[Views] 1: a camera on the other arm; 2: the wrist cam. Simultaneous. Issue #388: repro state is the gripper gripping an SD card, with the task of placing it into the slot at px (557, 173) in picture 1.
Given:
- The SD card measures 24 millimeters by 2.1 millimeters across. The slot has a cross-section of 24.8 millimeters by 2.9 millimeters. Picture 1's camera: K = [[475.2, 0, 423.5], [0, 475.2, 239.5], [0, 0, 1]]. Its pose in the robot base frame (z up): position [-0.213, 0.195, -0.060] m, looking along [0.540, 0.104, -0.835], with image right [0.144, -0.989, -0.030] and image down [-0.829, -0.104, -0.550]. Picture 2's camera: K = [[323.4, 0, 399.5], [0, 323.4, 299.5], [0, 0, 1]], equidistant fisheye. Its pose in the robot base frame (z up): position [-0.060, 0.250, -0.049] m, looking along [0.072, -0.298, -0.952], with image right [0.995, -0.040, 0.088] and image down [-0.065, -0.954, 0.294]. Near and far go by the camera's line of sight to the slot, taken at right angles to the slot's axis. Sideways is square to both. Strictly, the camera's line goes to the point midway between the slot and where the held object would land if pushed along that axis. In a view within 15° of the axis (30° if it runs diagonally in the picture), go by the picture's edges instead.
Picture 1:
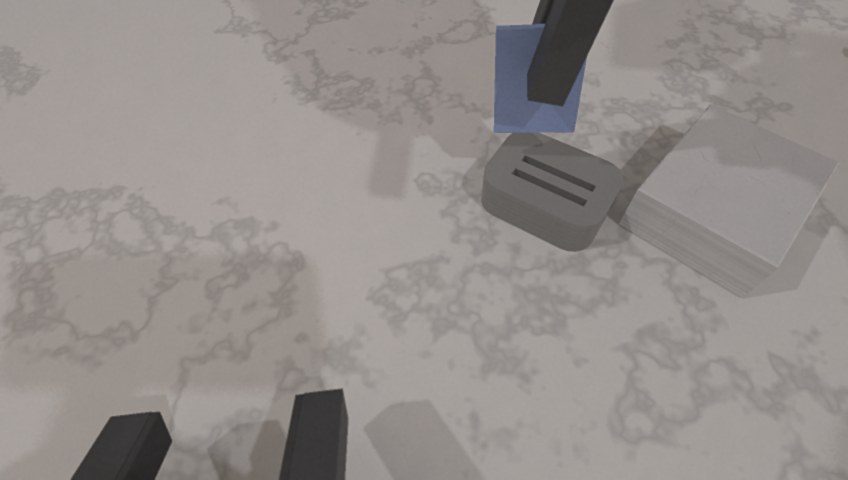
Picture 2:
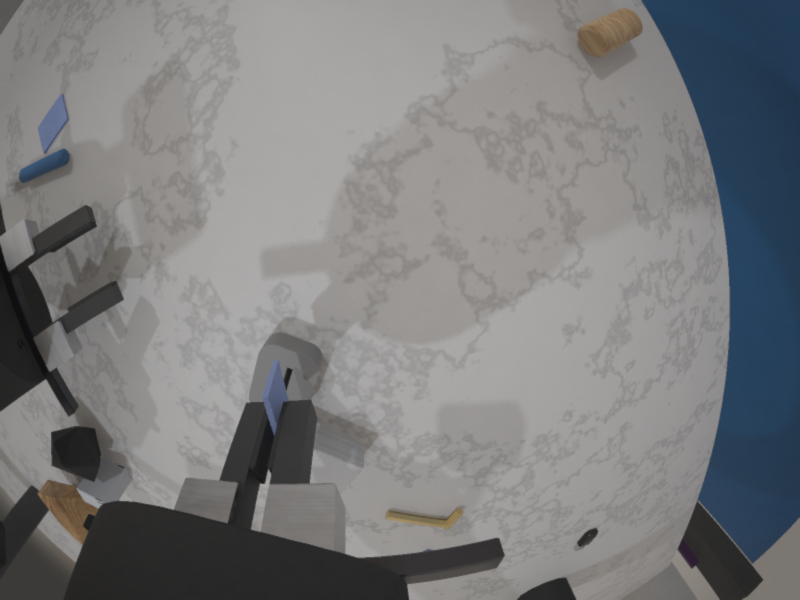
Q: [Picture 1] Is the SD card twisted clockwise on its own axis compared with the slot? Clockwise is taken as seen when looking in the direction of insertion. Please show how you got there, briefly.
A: Across its leading end, its midline runs from (493, 131) to (573, 130)
Matched to the slot, that would run from (498, 121) to (571, 141)
So it's rolled about 28° counterclockwise
Answer: no
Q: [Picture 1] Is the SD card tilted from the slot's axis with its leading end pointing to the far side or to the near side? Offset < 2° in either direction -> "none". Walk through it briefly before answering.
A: Leading end at (533, 130)
30 mm back along its center line: (542, 33)
If it were straight, that would be at (552, 42)
The difference has a component of 9.9 px to the far side
At about 2.37 px/mm, that's 9.9 / 2.37 = 4.2 mm
Its back end leans asin(4.2 / 30) = 8° that way, so its leading end points to the near side
Answer: near side
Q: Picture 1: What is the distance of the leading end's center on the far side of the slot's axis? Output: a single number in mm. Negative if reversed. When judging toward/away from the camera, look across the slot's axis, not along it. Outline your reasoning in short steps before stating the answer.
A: Picture 1: leading end at (533, 130), slot at (557, 173)
Picture 2: leading end at (282, 385), slot at (283, 389)
Let g be the gap along the axis, d the offset away from picture 1's camera, and s the offset to the right in picture 1
s ≈ -10.5 mm
In picture 1 it looks 10.4 mm out along the axis: 0.68 g + 0.73 d + 0.04 s = 10.4
In picture 2 it looks -1.1 mm across the axis (right is positive): 0.94 d + 0.35 s = -1.1
Solving: g = 13.0 mm, d = 2.7 mm
Answer: +2.7
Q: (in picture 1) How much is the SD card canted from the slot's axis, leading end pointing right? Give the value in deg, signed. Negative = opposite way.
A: +6
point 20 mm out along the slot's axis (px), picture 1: (572, 126)
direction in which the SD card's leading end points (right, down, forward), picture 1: [0.09, 0.68, 0.73]
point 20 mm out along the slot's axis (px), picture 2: (273, 414)
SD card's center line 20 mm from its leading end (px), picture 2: (277, 409)
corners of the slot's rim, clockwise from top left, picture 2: (287, 367), (292, 369), (281, 409), (275, 407)
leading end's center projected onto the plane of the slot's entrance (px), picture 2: (288, 370)
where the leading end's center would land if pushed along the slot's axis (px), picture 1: (527, 159)
